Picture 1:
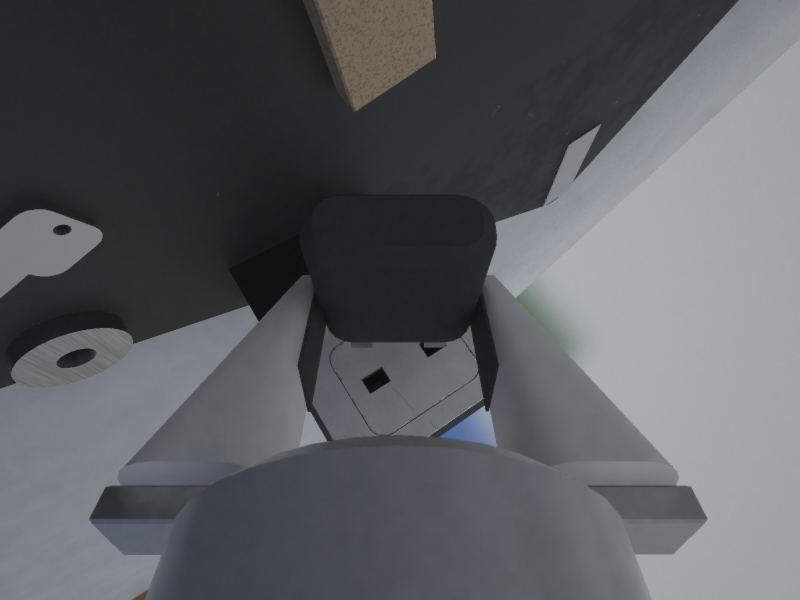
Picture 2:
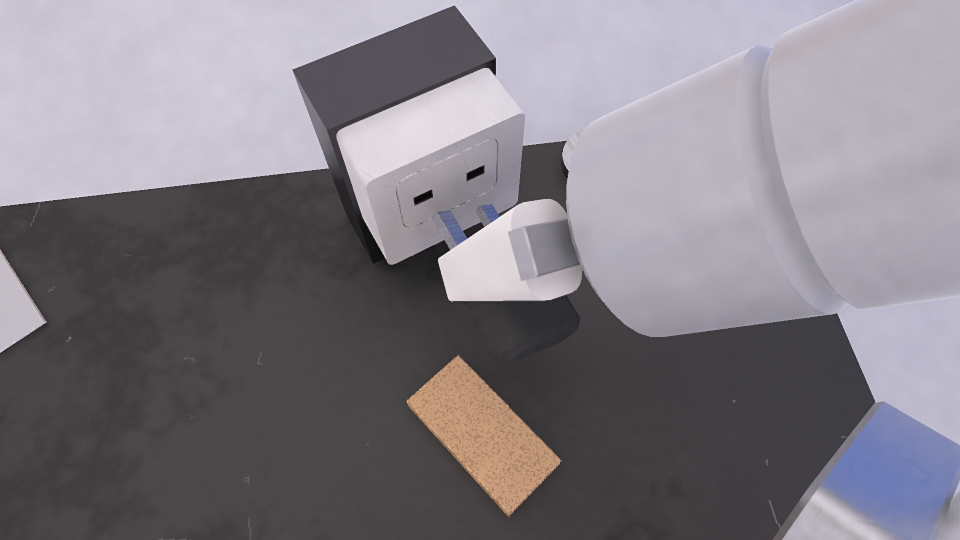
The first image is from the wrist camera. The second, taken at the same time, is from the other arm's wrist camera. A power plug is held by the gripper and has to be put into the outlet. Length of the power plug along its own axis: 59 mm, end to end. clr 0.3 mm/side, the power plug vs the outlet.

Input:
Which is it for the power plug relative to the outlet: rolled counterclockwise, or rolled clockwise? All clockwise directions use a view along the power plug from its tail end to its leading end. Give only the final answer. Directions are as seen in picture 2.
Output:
Clockwise
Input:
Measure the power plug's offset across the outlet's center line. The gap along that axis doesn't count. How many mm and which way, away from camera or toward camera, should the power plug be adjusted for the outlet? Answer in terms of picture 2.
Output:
4.6 mm toward the camera.
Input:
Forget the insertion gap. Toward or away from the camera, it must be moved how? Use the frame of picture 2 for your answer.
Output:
Toward the camera
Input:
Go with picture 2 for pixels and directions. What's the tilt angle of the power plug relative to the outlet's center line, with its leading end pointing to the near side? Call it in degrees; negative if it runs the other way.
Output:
7
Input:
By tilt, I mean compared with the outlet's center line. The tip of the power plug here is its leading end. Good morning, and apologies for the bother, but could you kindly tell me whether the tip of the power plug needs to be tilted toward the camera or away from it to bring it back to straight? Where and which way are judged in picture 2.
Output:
Away
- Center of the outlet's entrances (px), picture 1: (405, 362)
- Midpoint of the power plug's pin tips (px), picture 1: (398, 342)
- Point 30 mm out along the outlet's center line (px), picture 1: (414, 333)
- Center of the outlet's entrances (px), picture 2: (449, 185)
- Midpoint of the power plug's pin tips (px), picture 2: (462, 210)
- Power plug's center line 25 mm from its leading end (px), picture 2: (495, 265)
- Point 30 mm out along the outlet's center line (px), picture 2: (489, 246)
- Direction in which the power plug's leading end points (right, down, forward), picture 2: [-0.49, -0.83, 0.28]
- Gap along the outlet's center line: 9.2 mm
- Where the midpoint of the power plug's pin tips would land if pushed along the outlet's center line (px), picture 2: (450, 192)
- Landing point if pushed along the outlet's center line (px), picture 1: (396, 350)
